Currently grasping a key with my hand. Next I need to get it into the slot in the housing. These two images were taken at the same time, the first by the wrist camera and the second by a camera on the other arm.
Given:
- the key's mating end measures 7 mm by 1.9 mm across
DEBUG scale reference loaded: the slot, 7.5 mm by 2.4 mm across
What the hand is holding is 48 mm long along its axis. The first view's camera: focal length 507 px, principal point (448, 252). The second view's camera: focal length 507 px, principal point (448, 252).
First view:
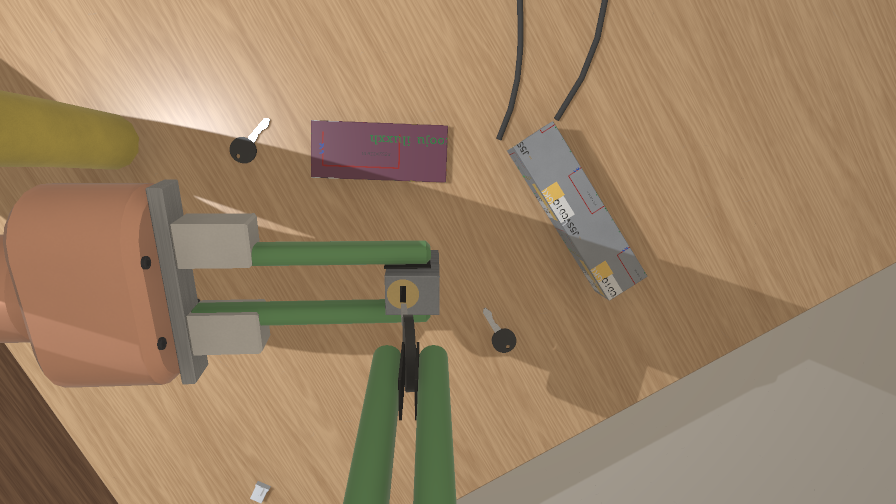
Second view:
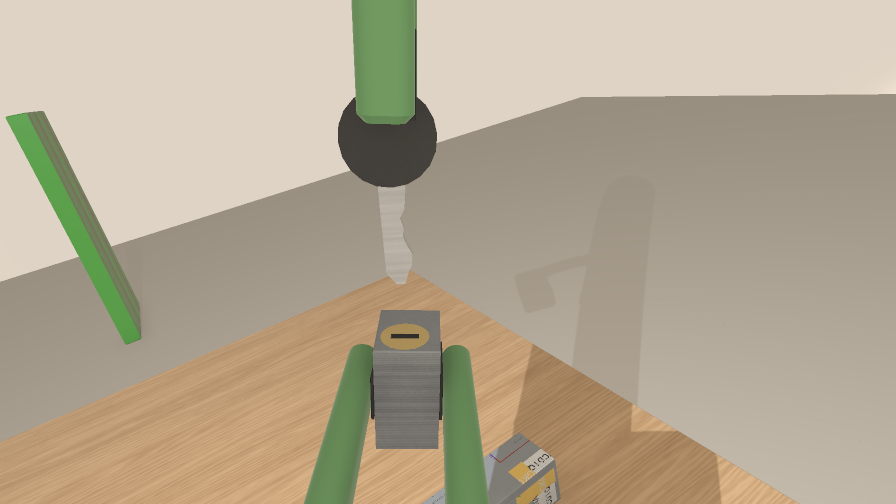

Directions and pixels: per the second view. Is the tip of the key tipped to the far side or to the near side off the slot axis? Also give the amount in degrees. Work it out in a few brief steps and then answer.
If it were straight, the key would be seen about 64° from end-on
It's seen about 70° from end-on
Its rear end leans 70 - 64 = 6° to the far side, so its tip points to the near side
Answer: Near side, 6°
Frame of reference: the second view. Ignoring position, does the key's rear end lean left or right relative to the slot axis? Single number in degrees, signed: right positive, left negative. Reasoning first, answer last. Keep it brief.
Tip at (401, 282)
30 mm back along its center line: (390, 164)
If it were straight, that would be at (400, 166)
The difference has a component of 10.2 px left
At about 4.26 px/mm, that's 10.2 / 4.26 = 2.4 mm
Its rear end leans asin(2.4 / 30) = 5° that way, so its tip points right
Answer: -5
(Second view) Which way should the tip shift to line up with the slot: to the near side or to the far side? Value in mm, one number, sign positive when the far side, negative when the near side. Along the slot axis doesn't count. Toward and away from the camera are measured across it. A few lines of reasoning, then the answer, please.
The second view: tip at (401, 282), slot at (404, 336)
The first view: tip at (403, 309), slot at (403, 294)
Let g be the gap along the axis, d the offset away from the second view's camera, and s the offset to the right in the second view
s ≈ -0.8 mm
In the second view it looks 13.5 mm out along the axis: 0.85 g + 0.53 d = 13.5
In the first view it looks 0.8 mm across the axis (right is positive): 0.98 d + 0.18 s = 0.8
Solving: g = 15.3 mm, d = 1.0 mm
Answer: -1.0
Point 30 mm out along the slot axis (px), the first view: (398, 330)
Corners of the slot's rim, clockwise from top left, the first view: (399, 285), (405, 285), (406, 302), (400, 302)
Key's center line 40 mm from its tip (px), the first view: (409, 358)
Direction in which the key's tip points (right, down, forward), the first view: [-0.13, -0.26, 0.96]
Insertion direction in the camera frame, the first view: [-0.03, -0.34, 0.94]
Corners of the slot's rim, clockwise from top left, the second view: (391, 333), (419, 334), (418, 338), (390, 338)
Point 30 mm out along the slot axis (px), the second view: (404, 229)
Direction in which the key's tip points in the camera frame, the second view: [0.06, 0.96, 0.29]
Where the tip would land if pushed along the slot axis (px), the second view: (401, 334)
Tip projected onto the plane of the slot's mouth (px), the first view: (405, 292)
